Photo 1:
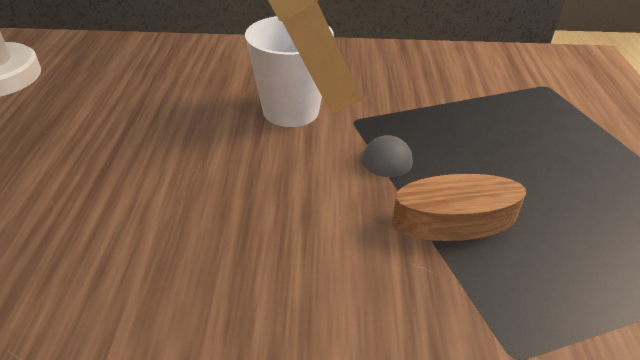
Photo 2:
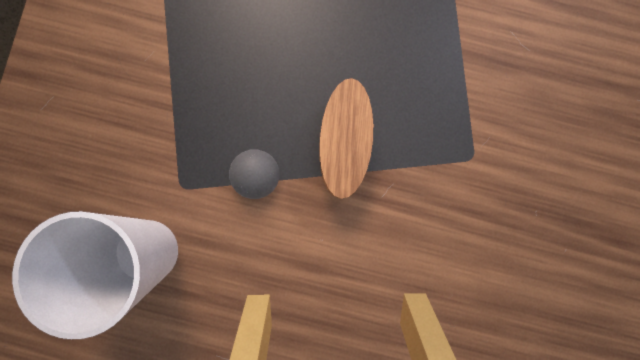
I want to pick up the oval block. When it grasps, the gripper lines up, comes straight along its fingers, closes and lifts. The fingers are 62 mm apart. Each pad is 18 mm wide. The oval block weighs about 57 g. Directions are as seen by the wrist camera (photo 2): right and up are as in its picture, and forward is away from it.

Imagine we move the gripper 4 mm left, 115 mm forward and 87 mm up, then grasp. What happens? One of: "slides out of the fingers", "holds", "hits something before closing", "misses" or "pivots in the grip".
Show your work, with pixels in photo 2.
Open fingertips: (287, 148) and (361, 148)
Their height above the table: 20 mm
Way in: a finger hits the oval block at (368, 162).
Answer: hits something before closing

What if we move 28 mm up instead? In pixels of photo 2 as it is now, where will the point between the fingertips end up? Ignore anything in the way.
(336, 248)

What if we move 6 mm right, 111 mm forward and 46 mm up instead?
(337, 197)

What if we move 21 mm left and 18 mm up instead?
(292, 270)

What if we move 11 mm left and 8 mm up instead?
(313, 290)

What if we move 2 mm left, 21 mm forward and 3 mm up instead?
(330, 286)

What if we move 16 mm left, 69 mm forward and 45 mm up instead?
(308, 202)

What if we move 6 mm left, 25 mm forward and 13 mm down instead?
(324, 313)

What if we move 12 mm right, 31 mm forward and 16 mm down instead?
(354, 313)
